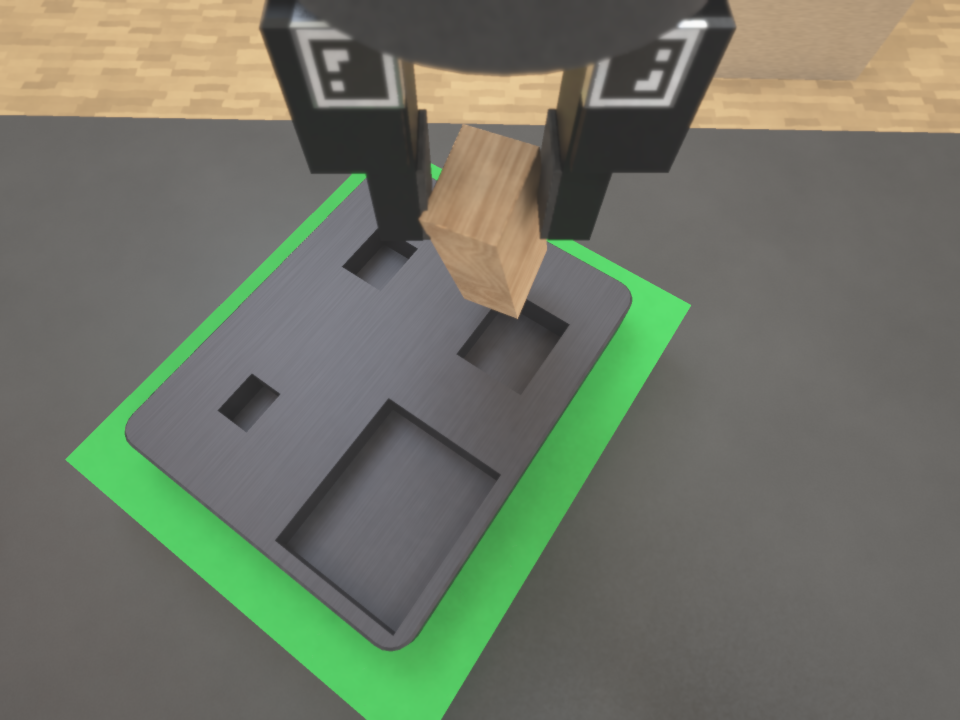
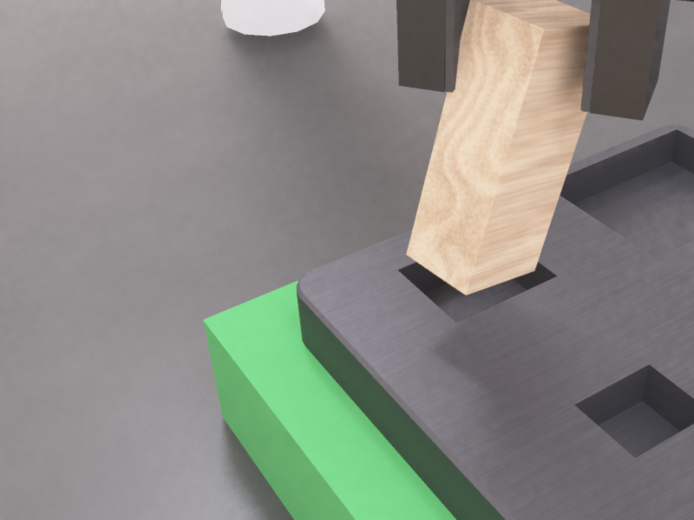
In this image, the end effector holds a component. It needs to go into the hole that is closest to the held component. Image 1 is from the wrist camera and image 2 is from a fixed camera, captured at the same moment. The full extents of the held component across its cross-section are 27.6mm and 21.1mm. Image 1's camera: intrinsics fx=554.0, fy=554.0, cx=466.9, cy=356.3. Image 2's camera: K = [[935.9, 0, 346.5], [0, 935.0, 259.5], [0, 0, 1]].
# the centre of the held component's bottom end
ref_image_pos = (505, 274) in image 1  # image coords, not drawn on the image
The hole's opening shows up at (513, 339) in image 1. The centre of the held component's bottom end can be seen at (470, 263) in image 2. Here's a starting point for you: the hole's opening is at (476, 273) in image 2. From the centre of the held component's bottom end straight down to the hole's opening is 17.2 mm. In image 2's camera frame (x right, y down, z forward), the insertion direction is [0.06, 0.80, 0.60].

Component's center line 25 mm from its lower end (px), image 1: (497, 248)
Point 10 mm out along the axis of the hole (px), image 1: (515, 327)
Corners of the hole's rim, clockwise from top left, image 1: (507, 287), (569, 324), (520, 395), (456, 354)
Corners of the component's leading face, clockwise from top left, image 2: (406, 255), (475, 235), (534, 271), (465, 296)
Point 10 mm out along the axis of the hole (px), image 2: (477, 244)
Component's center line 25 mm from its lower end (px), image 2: (496, 177)
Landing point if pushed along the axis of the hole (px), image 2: (469, 313)
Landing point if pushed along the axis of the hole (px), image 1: (502, 298)

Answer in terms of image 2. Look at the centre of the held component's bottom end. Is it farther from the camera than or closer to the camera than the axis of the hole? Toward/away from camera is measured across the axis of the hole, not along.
Closer

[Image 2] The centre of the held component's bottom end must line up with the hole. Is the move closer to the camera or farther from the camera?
Farther

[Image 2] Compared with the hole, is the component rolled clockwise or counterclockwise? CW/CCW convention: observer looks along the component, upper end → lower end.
Counterclockwise

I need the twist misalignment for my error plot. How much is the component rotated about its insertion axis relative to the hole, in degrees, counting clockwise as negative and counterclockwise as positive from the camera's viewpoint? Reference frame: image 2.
10°

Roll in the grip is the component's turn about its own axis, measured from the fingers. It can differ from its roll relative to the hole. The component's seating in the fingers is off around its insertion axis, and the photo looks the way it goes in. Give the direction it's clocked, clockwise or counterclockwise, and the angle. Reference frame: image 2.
clockwise, 24°

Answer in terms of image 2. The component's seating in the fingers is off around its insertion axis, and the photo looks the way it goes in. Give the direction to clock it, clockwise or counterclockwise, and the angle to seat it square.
counterclockwise, 24°

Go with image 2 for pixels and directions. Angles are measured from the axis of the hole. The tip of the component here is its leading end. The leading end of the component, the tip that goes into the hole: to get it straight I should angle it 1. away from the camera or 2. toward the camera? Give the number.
1

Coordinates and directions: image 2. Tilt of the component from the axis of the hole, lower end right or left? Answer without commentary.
Left

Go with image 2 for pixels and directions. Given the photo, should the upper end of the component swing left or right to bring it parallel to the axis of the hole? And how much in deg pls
13° left
